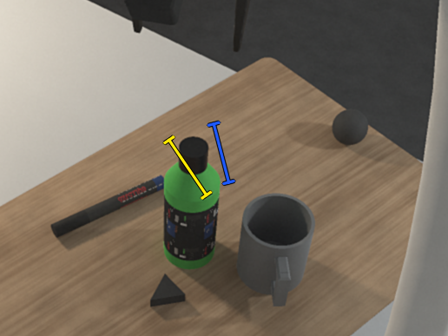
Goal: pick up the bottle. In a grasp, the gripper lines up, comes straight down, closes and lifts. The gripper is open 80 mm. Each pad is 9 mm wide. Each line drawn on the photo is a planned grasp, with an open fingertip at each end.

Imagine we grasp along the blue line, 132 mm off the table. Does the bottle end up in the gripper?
No.
